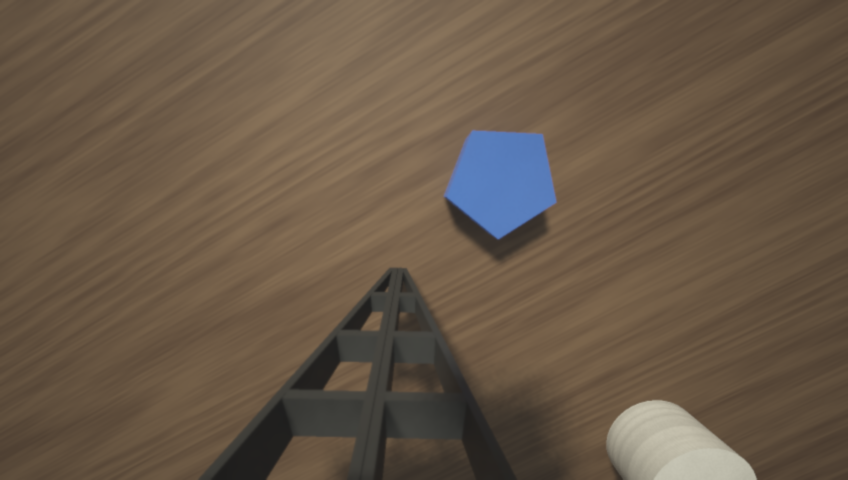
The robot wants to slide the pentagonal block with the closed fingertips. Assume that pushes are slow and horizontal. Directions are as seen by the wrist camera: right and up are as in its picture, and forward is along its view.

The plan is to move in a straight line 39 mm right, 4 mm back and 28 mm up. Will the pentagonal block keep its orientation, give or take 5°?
No
